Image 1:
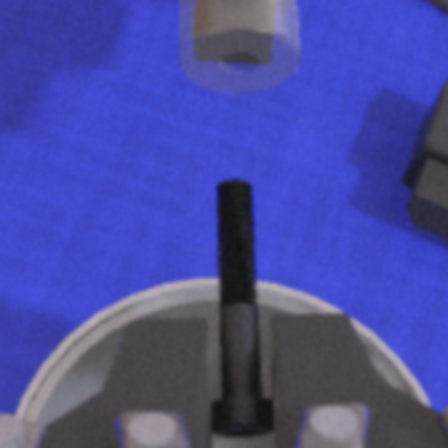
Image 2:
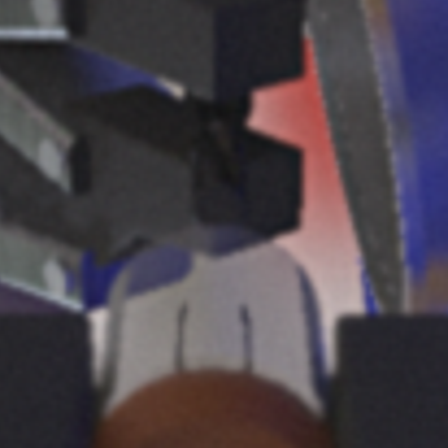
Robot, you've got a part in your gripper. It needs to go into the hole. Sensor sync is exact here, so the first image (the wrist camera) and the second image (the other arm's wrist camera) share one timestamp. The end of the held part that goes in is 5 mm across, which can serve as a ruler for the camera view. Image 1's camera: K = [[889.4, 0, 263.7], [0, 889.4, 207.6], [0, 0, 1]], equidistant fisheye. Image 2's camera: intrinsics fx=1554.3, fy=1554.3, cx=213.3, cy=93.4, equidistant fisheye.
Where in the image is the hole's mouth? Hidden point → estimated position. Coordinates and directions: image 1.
(240,63)
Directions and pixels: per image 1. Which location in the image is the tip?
(234,186)
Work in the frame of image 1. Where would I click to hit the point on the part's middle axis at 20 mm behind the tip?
(239,336)
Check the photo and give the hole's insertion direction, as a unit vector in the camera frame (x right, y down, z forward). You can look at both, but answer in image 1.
[-0.04, -0.91, 0.42]
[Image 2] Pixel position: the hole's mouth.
(213,320)
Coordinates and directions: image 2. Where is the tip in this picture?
(218,210)
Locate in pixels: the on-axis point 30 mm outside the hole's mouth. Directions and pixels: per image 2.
(213,176)
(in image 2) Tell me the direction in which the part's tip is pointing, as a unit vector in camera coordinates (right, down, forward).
[0.00, 0.33, -0.94]
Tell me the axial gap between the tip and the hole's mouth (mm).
18.6
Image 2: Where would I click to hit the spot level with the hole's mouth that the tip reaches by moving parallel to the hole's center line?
(219,304)
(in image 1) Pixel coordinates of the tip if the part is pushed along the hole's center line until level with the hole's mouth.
(230,65)
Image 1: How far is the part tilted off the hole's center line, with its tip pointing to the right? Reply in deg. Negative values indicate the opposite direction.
0
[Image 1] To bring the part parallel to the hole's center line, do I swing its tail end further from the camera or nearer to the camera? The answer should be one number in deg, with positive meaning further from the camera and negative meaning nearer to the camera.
0
